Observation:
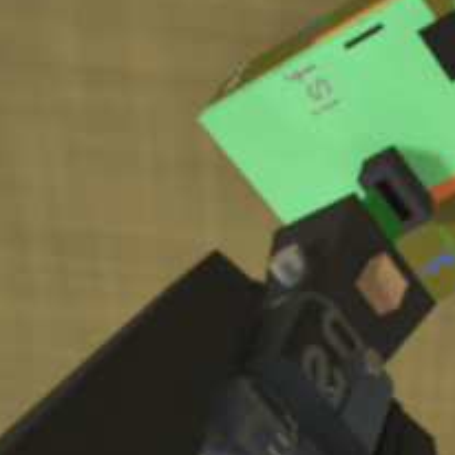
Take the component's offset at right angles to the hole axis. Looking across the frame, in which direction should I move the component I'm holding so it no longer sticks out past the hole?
To the right.
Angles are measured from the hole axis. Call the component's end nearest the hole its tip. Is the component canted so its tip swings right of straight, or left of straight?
Right
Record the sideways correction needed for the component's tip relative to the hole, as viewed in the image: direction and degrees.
Left, 6°
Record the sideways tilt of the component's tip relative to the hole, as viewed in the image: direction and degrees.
Right, 6°
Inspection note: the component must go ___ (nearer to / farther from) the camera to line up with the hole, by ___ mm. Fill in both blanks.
Farther from, 2.8 mm
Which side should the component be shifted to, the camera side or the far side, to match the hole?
The far side, 2.8 mm.
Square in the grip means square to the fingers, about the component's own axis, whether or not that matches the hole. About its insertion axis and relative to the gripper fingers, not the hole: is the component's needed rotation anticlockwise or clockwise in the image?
anticlockwise
